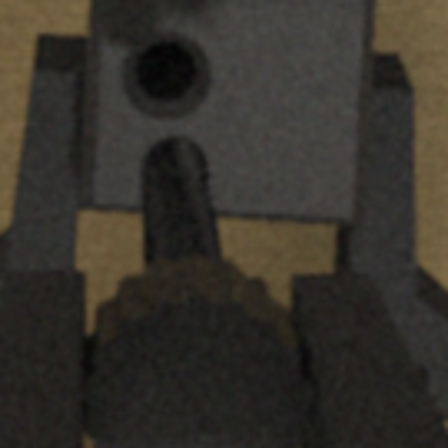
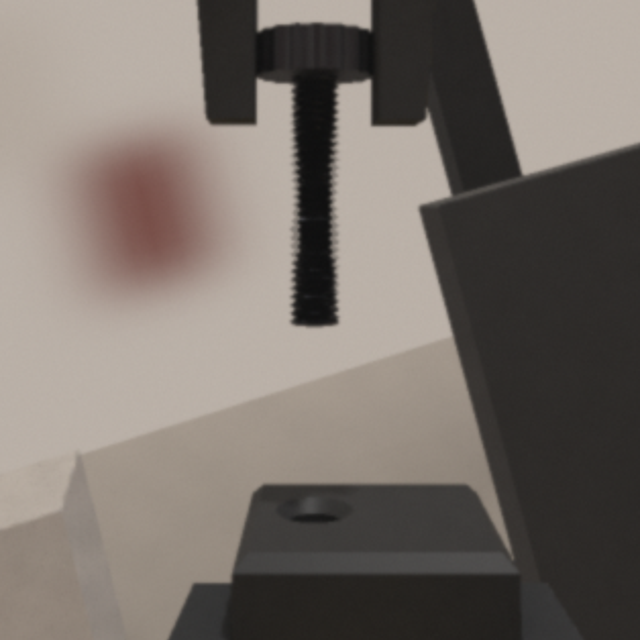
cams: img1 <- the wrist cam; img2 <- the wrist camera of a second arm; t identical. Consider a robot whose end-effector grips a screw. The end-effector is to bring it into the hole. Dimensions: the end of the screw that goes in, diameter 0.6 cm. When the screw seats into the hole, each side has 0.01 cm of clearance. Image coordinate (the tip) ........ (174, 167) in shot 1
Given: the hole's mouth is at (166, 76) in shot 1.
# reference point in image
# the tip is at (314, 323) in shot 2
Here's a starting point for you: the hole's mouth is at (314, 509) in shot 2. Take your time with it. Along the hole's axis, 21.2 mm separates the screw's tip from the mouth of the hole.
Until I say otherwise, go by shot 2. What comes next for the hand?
It's lined up and straight, so push it straight in.
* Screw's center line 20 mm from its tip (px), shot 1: (185, 288)
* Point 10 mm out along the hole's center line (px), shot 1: (170, 116)
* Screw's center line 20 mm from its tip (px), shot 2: (314, 154)
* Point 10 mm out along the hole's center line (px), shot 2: (314, 421)
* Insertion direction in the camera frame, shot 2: [0.00, 1.00, -0.10]
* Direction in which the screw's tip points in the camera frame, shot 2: [0.00, 1.00, -0.10]
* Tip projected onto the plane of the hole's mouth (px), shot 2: (314, 509)
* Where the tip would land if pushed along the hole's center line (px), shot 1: (166, 76)
